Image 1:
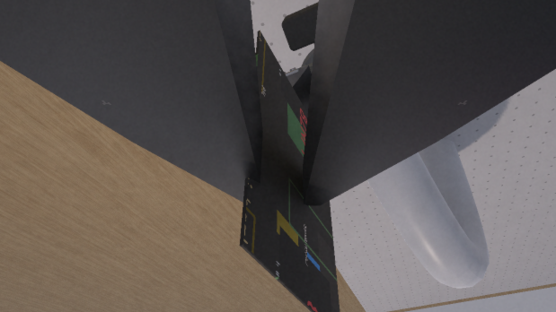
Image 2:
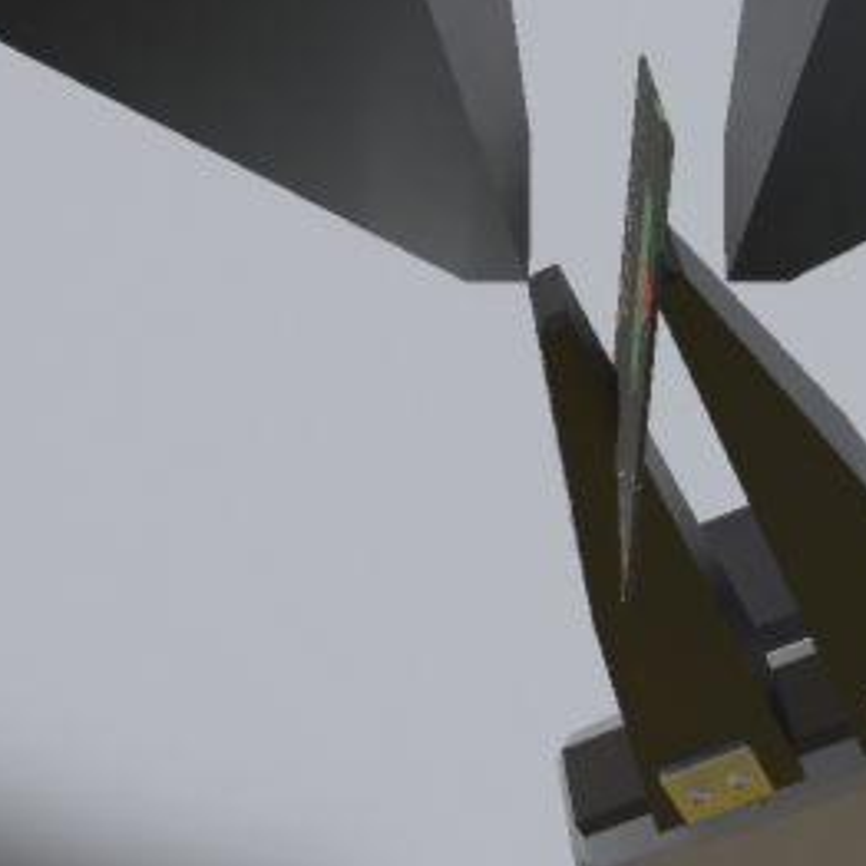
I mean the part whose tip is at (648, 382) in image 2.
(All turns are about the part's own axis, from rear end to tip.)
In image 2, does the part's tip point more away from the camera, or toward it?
toward
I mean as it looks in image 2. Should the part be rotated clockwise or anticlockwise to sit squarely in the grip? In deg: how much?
anticlockwise, 28 degrees
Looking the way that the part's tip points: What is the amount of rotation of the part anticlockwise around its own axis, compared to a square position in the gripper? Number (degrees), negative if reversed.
+28
